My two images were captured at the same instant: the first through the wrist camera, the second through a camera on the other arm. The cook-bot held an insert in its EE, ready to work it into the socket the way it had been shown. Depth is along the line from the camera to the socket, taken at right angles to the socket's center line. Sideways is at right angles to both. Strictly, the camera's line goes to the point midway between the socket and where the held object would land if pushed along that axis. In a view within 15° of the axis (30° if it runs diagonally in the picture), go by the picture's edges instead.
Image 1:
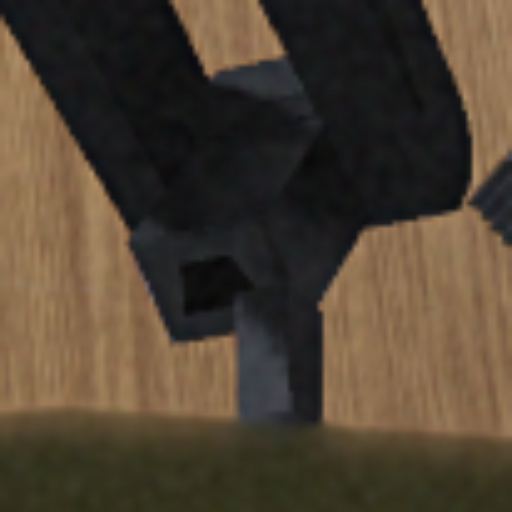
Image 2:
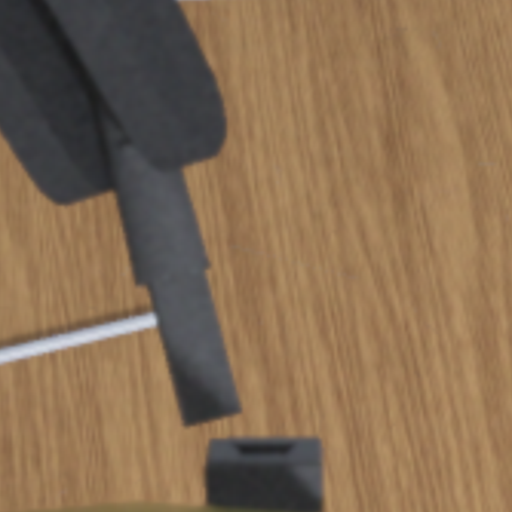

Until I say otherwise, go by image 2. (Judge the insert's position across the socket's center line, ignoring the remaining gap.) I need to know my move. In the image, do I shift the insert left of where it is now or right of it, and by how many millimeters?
Right of it, 4.8 mm

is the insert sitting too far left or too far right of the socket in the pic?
too far left

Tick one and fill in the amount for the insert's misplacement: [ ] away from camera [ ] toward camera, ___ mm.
Away from camera, 1.1 mm

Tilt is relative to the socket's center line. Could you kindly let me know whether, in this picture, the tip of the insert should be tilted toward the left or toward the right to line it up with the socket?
The tip should be tilted toward the left.

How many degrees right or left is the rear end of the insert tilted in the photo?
14° left.

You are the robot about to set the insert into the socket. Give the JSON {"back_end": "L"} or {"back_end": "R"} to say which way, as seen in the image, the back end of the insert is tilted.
{"back_end": "L"}

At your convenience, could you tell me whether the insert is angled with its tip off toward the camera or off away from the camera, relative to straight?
Toward
